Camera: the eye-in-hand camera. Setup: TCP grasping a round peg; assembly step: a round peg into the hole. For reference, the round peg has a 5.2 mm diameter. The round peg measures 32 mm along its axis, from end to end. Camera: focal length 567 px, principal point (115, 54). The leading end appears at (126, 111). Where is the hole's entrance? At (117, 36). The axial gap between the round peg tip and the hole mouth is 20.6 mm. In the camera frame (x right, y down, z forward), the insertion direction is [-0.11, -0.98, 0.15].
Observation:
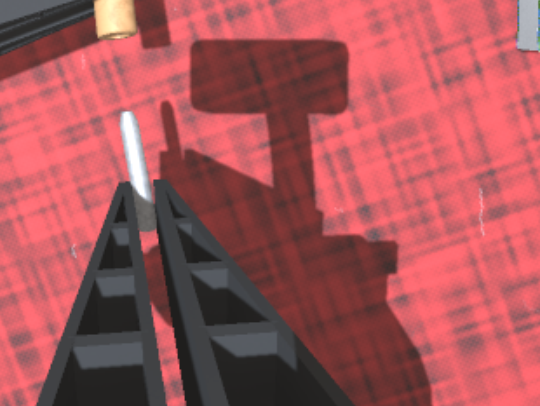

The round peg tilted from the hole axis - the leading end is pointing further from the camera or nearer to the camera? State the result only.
Nearer
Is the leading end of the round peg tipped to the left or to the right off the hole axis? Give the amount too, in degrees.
Left, 4°
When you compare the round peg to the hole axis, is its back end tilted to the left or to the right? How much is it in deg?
Right, 4°
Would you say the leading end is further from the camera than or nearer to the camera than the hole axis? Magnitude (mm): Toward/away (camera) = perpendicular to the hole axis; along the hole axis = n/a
Unclear from this view: probably between 6 mm nearer and 5 mm further. A closer look or another angle would help.
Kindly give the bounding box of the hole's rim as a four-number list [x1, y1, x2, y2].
[105, 33, 129, 38]
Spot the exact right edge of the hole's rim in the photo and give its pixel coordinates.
(129, 34)
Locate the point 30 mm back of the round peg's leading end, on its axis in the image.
(147, 219)
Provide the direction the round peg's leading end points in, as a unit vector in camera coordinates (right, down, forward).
[-0.18, -0.98, -0.02]
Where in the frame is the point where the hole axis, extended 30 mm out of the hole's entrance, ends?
(130, 146)
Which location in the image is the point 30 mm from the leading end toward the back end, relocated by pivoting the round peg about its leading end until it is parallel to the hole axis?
(139, 225)
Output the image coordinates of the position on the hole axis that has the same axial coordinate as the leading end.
(126, 111)
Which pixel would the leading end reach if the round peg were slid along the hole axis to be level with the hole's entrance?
(118, 36)
